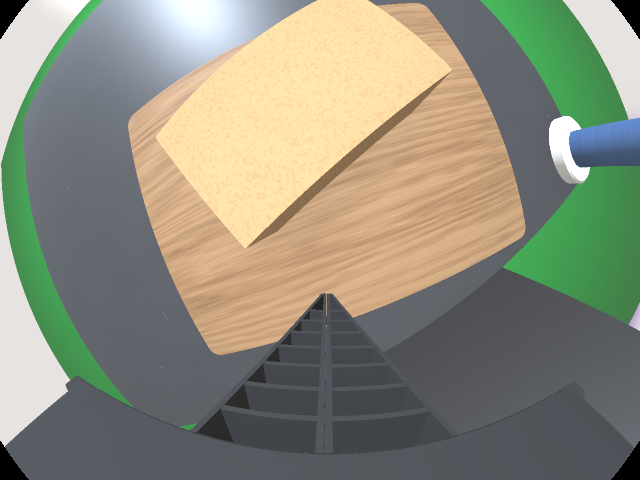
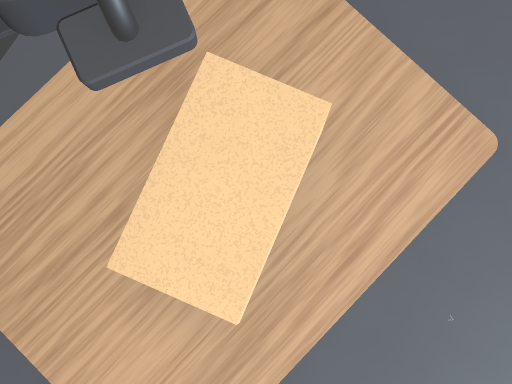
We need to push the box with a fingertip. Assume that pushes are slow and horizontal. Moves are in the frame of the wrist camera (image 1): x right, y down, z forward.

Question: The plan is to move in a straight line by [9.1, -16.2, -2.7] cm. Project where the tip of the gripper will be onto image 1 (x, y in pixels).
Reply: [461, 49]

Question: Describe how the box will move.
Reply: It slides along with almost no turn.

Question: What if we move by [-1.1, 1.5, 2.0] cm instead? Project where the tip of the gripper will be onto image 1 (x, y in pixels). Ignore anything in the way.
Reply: [308, 315]

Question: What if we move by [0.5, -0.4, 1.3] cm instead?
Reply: [334, 289]
